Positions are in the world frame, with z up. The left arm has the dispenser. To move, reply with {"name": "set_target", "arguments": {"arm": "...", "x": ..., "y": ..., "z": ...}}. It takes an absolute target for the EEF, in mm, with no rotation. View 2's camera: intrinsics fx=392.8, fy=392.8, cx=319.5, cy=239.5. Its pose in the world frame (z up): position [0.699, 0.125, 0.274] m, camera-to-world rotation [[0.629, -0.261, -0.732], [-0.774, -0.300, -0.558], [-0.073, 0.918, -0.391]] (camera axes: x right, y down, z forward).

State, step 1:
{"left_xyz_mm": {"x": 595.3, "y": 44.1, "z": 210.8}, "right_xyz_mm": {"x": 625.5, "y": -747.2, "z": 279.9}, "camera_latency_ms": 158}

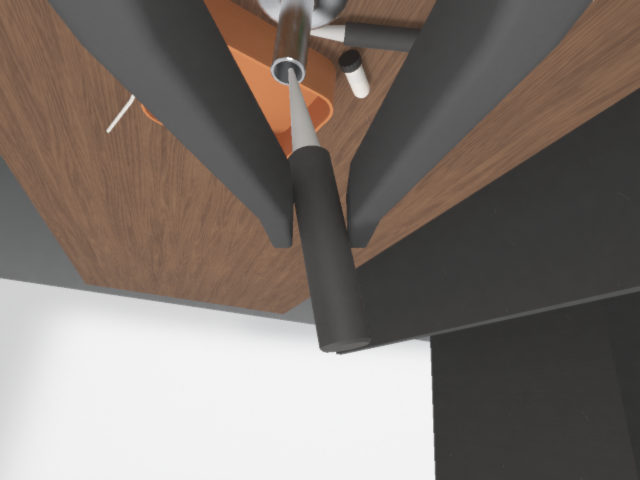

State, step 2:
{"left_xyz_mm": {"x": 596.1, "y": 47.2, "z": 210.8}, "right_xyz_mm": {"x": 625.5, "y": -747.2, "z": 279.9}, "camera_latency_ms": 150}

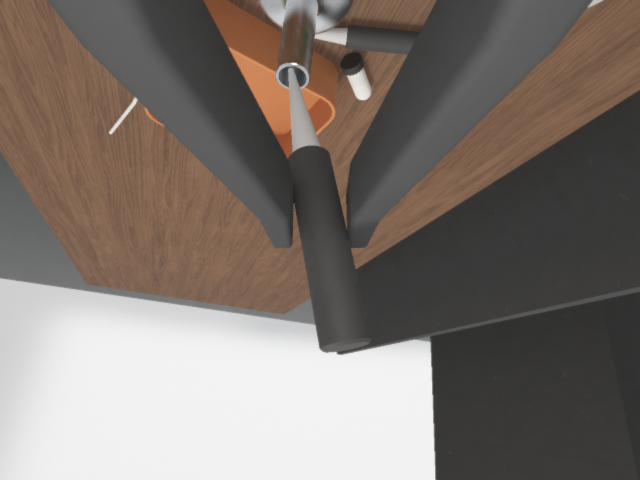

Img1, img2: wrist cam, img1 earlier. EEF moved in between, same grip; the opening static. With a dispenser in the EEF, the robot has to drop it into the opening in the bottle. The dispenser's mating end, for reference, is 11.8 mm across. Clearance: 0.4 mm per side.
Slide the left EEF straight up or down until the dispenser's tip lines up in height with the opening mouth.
{"name": "set_target", "arguments": {"arm": "left", "x": 596.1, "y": 47.2, "z": 210.4}}
